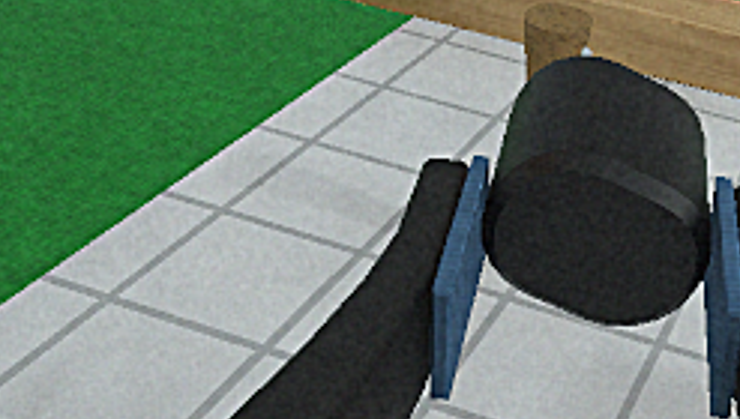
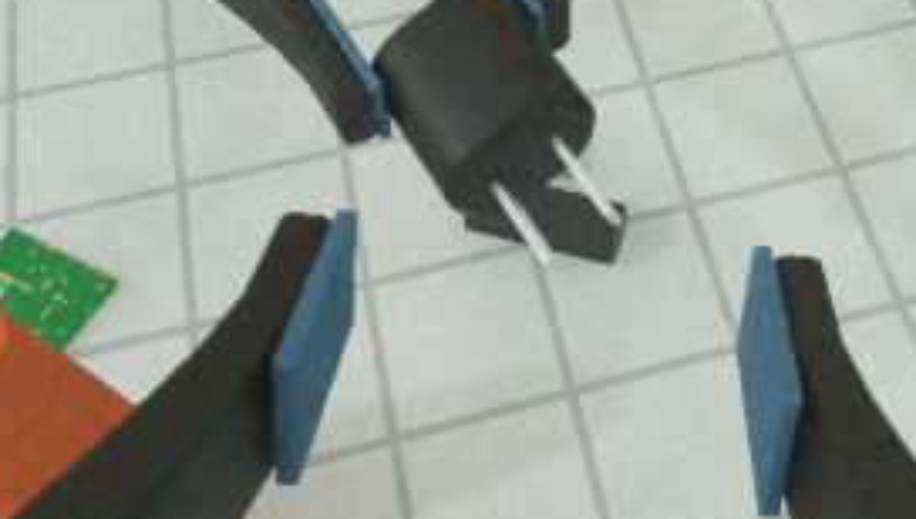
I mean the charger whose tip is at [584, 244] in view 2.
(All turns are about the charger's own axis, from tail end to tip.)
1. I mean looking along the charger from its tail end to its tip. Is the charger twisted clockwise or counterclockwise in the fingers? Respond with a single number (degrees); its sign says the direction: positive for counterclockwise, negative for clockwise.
-24
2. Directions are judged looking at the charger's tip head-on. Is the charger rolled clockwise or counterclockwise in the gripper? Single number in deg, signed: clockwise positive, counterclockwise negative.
-24
